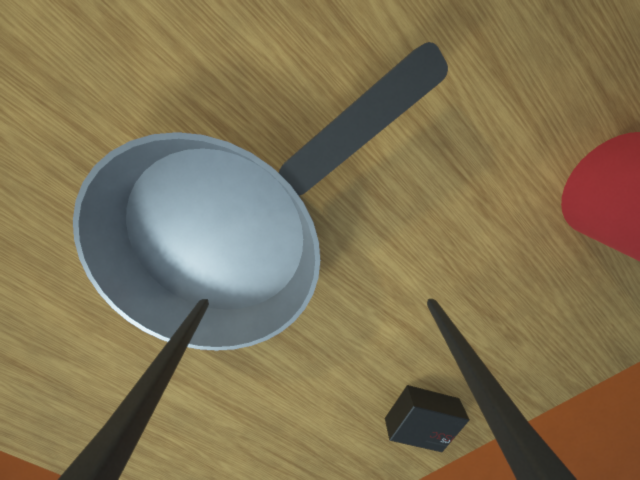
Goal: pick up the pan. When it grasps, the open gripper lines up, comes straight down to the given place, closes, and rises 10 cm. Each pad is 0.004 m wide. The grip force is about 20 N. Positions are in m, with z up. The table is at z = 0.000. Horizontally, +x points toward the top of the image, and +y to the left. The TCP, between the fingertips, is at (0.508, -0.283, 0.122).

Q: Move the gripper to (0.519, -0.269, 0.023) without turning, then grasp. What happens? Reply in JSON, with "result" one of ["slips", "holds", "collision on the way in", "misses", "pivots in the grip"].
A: {"result": "pivots in the grip"}

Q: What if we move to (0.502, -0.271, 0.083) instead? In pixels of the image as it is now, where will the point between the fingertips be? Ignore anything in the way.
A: (295, 267)

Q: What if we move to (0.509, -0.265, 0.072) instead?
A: (286, 246)
